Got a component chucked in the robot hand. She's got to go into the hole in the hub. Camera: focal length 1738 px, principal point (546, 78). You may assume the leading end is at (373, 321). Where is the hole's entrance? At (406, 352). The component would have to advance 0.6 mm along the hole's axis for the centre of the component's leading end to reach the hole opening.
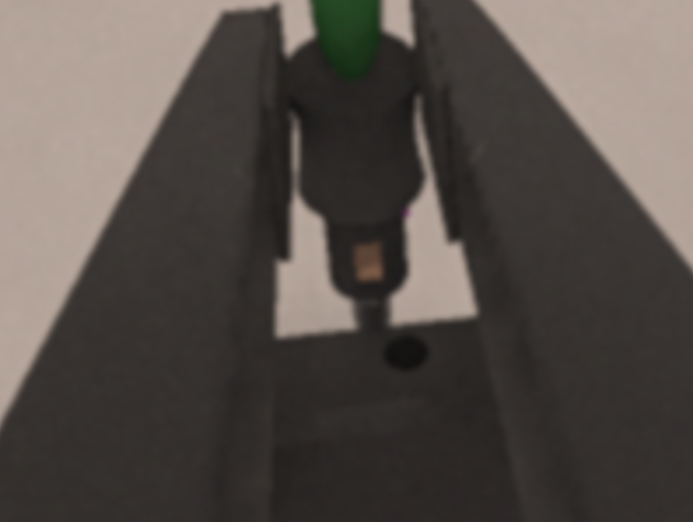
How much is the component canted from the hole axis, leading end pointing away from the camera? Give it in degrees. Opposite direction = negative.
-1
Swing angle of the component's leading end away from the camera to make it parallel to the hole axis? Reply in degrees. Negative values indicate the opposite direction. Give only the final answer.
+1
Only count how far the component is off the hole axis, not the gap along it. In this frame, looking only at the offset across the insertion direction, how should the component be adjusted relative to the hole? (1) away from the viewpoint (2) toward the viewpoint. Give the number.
2
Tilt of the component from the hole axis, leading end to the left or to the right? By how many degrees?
Left, 1 deg
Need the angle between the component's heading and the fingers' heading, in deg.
65 deg
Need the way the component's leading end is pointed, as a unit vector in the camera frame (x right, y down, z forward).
[-0.01, 0.76, 0.65]
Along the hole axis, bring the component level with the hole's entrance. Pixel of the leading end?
(373, 325)
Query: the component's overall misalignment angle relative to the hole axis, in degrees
1 deg
